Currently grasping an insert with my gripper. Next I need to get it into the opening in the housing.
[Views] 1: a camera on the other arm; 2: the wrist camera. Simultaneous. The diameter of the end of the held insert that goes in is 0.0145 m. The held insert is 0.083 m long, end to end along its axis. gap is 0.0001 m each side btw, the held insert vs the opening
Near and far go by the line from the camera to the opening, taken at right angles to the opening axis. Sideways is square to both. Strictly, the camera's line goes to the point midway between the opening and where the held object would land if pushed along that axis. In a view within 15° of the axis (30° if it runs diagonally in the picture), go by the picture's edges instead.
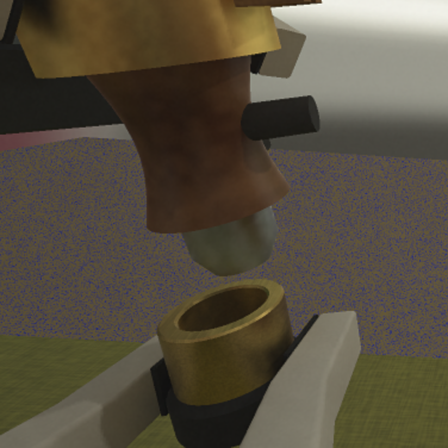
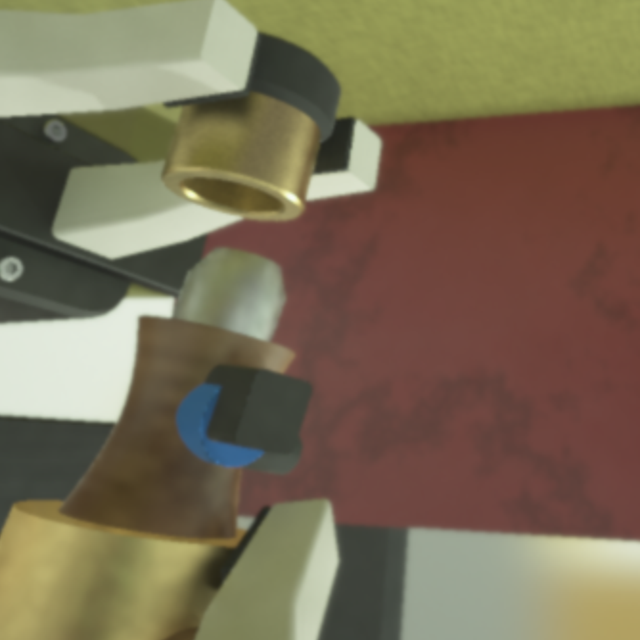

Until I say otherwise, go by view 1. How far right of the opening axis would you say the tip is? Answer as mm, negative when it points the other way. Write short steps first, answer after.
Tip at (243, 261), opening at (224, 306)
Gap along the axis ≈ 8.7 mm
Pushed straight in, it lands at (252, 300)
Its miss has a component of 28.7 px right
Scale that way ≈ 6.21 px/mm
Offset = 28.7 / 6.21 = 4.6 mm
Answer: 4.6
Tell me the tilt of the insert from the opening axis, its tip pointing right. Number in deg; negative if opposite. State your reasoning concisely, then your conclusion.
Tip at (243, 261)
30 mm back along its center line: (192, 114)
If it were straight, that would be at (209, 110)
The difference has a component of 17.0 px left
At about 6.95 px/mm, that's 17.0 / 6.95 = 2.4 mm
Its rear end leans asin(2.4 / 30) = 5° that way, so its tip points right
Answer: 5
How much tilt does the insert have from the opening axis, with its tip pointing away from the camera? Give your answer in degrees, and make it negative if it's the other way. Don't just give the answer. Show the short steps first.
Tip at (243, 261)
30 mm back along its center line: (192, 114)
If it were straight, that would be at (209, 110)
The difference has a component of 0.6 px towards the camera
At about 0.62 px/mm, that's 0.6 / 0.62 = 1.0 mm
Its rear end leans asin(1.0 / 30) = 2° that way, so its tip points away from the camera
Answer: 2
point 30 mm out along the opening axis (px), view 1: (188, 160)
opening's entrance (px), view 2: (233, 197)
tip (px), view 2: (247, 259)
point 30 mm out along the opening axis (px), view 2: (180, 390)
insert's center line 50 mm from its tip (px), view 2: (121, 606)
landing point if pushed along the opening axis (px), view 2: (260, 208)
